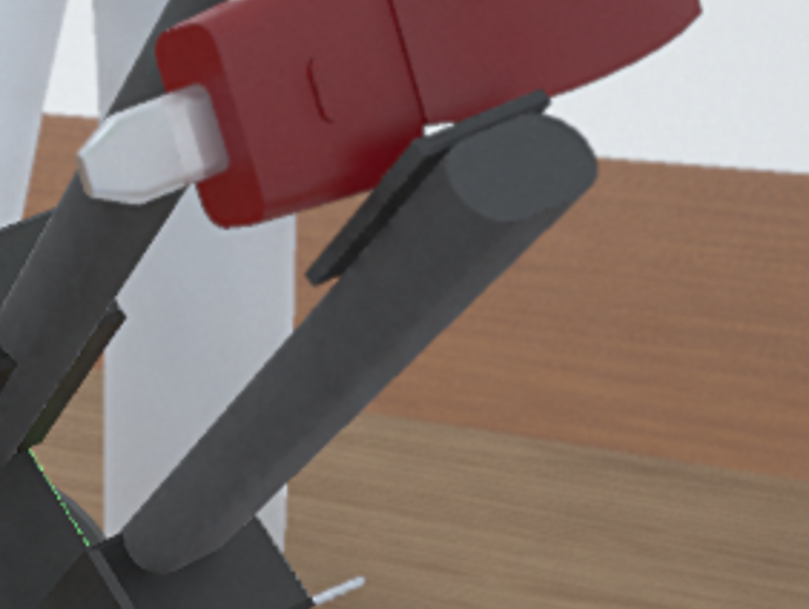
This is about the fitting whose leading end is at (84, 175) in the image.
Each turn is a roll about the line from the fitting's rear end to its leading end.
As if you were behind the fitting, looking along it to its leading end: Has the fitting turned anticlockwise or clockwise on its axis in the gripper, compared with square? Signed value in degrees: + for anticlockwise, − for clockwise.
29.4
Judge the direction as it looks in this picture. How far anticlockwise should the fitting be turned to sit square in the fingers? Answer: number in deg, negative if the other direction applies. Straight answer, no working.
29.4
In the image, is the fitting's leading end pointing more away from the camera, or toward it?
Toward
